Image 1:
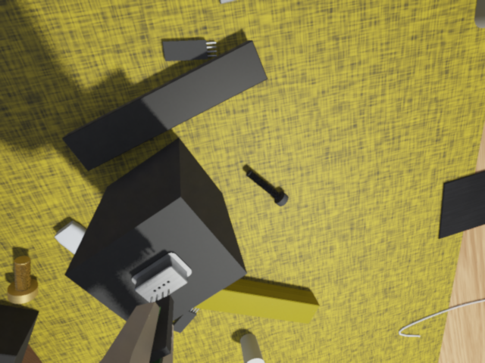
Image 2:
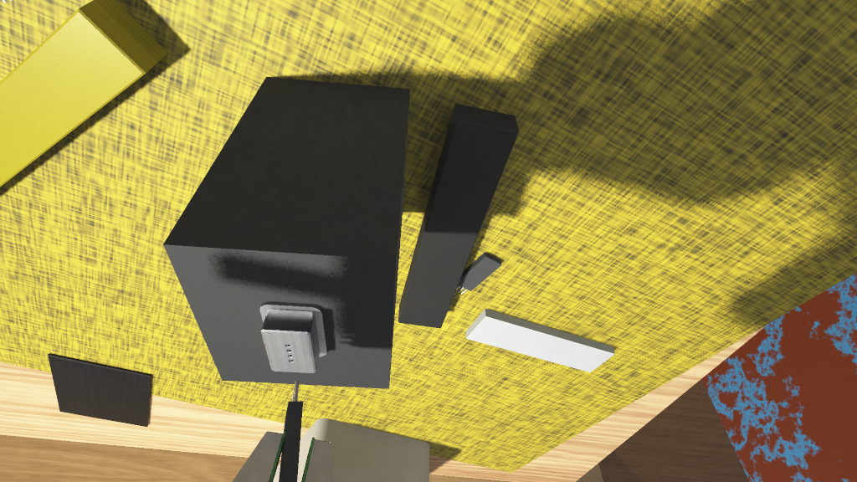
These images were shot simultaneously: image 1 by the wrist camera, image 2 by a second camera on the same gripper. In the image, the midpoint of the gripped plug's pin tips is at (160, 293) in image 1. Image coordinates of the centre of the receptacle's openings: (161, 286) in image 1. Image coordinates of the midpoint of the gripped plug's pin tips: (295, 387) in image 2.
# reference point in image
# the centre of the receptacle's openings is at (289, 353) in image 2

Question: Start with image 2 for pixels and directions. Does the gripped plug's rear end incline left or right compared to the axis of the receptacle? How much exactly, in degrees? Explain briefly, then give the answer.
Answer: Tip at (295, 387)
20 mm back along its center line: (288, 467)
If it were straight, that would be at (277, 466)
The difference has a component of 11.7 px right
At about 4.33 px/mm, that's 11.7 / 4.33 = 2.7 mm
Its rear end leans asin(2.7 / 20) = 8° that way, so its tip points left
Answer: 8 degrees right
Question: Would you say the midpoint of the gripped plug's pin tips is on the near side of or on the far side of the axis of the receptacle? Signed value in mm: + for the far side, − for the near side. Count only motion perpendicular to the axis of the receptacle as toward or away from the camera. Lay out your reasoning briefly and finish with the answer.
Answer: Image 2: tip at (295, 387), receptacle at (289, 353)
Image 1: tip at (160, 293), receptacle at (161, 286)
Let g be the gap along the axis, d the offset away from image 2's camera, and s the offset to the right in image 2
s ≈ 3.8 mm
In image 2 it looks 8.3 mm out along the axis: 0.86 g + 0.52 d - 0.01 s = 8.3
In image 1 it looks -0.3 mm across the axis (right is positive): 0.89 d - 0.46 s = -0.3
Solving: g = 8.7 mm, d = 1.6 mm
Answer: 1.6
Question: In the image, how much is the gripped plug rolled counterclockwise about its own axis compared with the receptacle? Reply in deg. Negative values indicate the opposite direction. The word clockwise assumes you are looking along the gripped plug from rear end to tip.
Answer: -12
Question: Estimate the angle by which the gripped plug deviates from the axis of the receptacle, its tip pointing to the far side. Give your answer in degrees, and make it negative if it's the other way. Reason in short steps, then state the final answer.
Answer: Tip at (295, 387)
20 mm back along its center line: (288, 467)
If it were straight, that would be at (277, 466)
The difference has a component of 0.9 px to the far side
At about 1.61 px/mm, that's 0.9 / 1.61 = 0.6 mm
Its rear end leans asin(0.6 / 20) = 2° that way, so its tip points to the near side
Answer: -2
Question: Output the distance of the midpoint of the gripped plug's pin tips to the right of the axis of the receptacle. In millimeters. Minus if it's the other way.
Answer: 3.8
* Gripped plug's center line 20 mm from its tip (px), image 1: (155, 328)
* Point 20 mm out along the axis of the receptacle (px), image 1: (159, 322)
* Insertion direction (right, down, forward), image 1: [-0.20, -0.41, 0.89]
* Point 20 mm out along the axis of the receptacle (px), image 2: (270, 424)
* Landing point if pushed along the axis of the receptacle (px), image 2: (302, 359)
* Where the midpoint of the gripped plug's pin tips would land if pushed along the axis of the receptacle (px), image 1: (161, 279)
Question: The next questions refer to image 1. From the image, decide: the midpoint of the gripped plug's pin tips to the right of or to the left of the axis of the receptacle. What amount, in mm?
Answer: 0.3 mm left
